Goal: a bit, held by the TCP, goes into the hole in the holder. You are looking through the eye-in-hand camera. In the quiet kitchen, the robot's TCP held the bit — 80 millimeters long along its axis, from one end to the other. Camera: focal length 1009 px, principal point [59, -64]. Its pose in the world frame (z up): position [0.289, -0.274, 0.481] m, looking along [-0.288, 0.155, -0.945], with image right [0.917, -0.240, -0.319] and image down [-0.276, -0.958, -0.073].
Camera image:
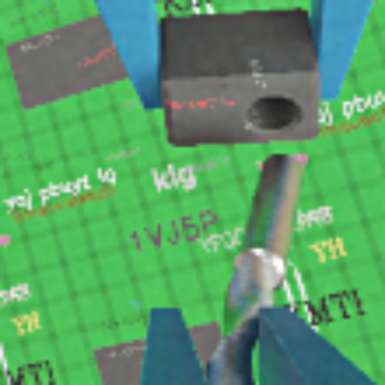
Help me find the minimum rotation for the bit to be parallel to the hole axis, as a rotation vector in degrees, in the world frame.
[25, 5, 5]
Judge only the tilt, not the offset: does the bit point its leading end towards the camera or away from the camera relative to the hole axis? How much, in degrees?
23 degrees away
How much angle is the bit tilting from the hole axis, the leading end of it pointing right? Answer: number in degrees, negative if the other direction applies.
11
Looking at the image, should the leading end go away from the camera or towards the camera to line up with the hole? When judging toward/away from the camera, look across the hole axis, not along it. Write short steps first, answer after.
Leading end at [283, 170], hole at [272, 116]
Gap along the axis ≈ 12.2 mm
Pushed straight in, it lands at [276, 125]
Its miss has a component of 9.7 px away from the camera
Scale that way ≈ 3.11 px/mm
Offset = 9.7 / 3.11 = 3.1 mm
So: towards
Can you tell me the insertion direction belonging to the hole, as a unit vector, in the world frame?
[0.00, 0.70, -0.71]
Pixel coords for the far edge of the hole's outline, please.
[274, 132]
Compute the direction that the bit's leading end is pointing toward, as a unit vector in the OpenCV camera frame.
[0.32, -0.29, 0.90]
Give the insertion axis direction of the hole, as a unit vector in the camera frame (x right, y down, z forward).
[0.06, -0.62, 0.78]
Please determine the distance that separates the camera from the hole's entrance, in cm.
22.4 cm
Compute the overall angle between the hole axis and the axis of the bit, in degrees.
25
